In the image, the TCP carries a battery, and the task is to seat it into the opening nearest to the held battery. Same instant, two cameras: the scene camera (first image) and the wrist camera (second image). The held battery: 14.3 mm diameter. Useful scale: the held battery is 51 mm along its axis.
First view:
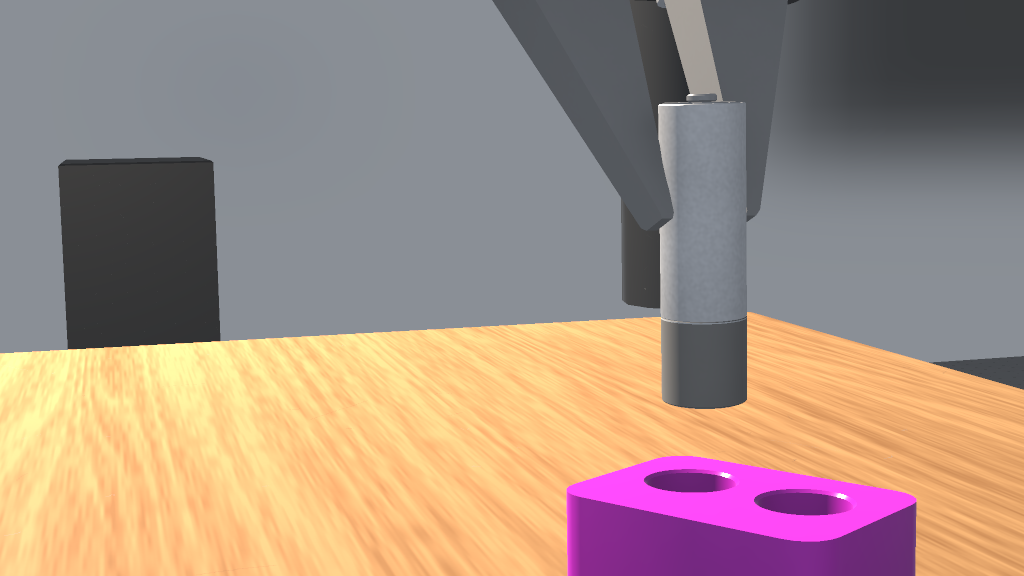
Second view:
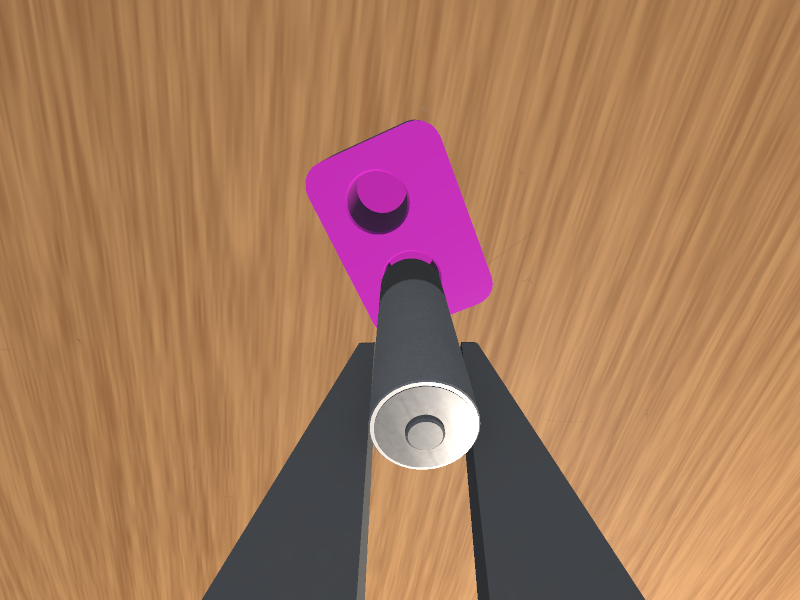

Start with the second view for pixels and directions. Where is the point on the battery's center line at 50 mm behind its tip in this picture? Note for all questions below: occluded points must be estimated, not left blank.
(424, 429)

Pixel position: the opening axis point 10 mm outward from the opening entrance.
(412, 293)

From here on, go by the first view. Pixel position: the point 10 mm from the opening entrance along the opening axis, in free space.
(691, 423)

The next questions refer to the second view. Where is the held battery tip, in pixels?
(411, 286)

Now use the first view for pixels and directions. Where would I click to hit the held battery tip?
(704, 400)

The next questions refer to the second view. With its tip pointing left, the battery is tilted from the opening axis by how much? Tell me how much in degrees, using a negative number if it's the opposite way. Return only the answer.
1

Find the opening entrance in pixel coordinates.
(411, 278)

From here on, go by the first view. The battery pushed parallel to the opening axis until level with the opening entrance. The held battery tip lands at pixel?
(704, 484)

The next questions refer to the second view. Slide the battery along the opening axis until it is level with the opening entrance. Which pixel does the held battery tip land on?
(410, 266)

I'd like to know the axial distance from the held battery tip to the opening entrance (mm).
14.5 mm

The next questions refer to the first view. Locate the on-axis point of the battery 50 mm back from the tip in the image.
(701, 101)

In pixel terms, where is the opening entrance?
(691, 480)

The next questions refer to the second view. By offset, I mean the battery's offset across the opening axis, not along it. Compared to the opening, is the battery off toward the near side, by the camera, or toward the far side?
Toward the near side, 3.5 mm.

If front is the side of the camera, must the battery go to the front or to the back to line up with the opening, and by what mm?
To the back, 3.5 mm.
